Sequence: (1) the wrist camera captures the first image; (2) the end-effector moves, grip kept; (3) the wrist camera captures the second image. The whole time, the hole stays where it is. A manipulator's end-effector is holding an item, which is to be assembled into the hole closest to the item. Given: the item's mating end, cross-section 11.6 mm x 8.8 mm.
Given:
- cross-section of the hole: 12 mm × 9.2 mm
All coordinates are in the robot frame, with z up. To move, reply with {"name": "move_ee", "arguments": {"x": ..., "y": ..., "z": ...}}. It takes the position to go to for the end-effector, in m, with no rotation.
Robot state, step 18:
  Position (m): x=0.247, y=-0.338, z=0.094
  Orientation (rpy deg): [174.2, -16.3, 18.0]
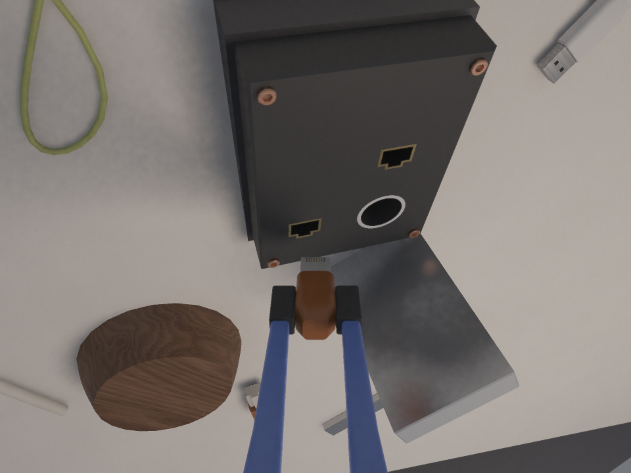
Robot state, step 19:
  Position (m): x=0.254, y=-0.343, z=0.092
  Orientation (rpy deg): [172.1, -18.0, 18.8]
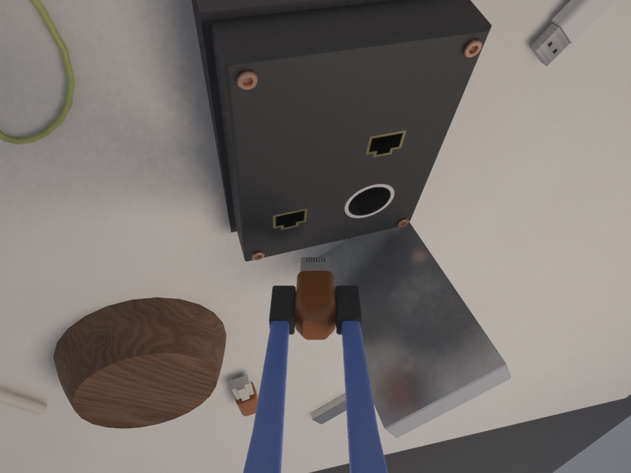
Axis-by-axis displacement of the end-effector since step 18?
x=0.007, y=-0.005, z=-0.002
